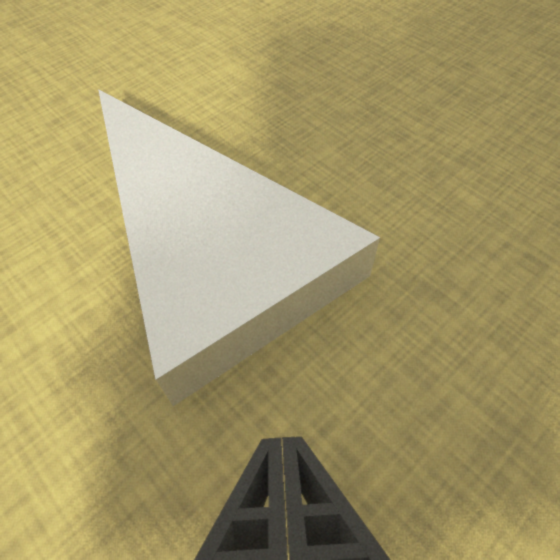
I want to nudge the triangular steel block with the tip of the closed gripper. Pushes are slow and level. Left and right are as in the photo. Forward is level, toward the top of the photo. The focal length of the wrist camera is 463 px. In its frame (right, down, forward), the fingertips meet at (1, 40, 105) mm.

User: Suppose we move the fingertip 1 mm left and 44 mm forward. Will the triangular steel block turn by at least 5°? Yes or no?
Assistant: Yes

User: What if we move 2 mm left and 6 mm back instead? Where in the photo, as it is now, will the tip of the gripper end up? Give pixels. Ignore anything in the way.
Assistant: (273, 482)

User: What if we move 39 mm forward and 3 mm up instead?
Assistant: (282, 300)

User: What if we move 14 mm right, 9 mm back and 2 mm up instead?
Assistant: (349, 497)
